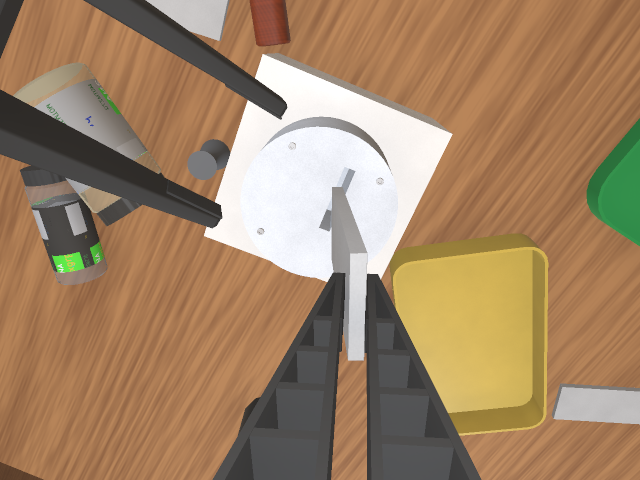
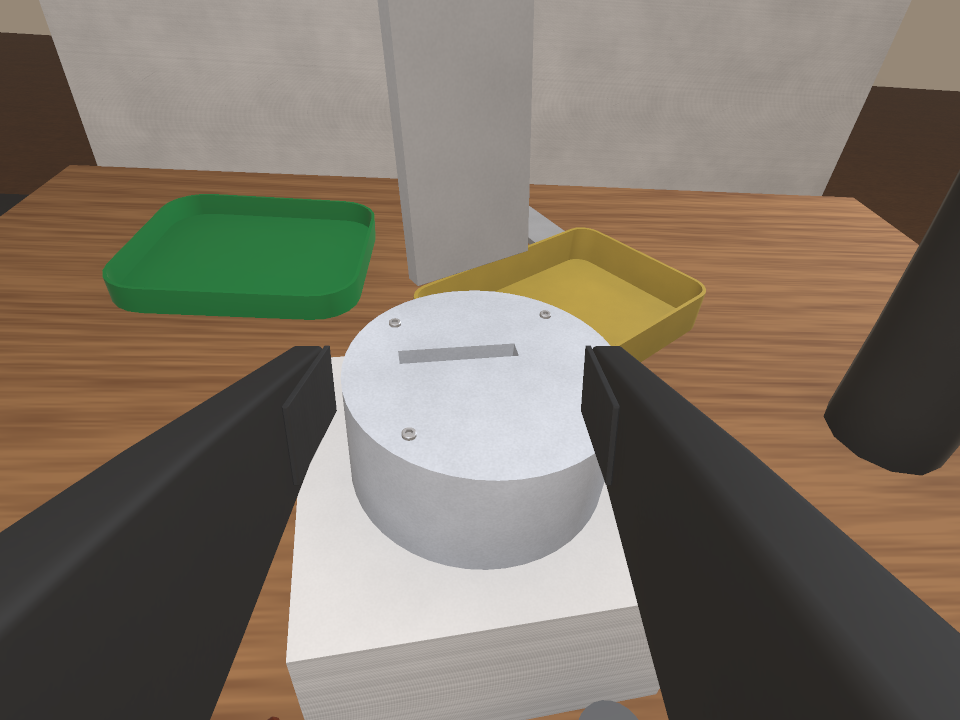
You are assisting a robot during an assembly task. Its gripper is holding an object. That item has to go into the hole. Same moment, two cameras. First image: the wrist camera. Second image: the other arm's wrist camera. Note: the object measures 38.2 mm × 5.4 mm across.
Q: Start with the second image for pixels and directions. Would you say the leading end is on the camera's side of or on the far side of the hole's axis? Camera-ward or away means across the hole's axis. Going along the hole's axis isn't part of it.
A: far side
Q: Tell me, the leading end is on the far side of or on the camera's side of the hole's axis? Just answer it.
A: far side
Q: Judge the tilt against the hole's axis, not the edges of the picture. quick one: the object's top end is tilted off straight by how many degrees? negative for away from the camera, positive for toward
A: -2°
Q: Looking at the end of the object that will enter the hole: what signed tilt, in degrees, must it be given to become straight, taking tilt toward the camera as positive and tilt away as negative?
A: -2°
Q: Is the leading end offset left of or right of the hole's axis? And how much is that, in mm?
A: 2.1 mm right
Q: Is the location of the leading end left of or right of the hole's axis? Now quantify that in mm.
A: 2.1 mm right
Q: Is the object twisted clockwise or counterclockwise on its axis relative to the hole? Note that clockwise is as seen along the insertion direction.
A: counterclockwise
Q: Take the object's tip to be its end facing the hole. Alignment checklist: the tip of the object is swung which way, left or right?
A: right
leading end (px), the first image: [336, 223]
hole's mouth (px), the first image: [336, 200]
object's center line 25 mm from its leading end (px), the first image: [340, 238]
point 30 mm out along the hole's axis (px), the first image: [335, 216]
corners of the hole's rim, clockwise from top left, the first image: [344, 166], [355, 171], [329, 231], [318, 227]
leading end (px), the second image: [470, 264]
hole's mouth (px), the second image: [458, 353]
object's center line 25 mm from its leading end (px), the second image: [467, 182]
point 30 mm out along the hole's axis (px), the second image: [463, 274]
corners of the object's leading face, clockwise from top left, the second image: [409, 278], [517, 244], [527, 251], [417, 286]
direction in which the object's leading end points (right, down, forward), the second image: [0.02, 0.80, 0.59]
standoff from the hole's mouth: 32.6 mm
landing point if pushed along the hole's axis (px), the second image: [465, 350]
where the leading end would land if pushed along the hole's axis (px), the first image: [337, 204]
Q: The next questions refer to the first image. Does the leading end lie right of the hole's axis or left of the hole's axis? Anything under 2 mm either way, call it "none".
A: none
